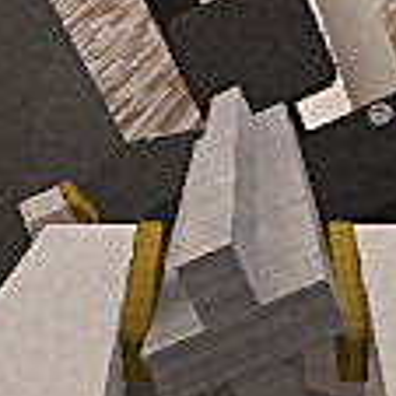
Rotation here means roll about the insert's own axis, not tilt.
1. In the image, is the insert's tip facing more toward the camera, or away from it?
Away
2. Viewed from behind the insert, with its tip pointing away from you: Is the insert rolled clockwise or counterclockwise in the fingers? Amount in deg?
Counterclockwise, 24°
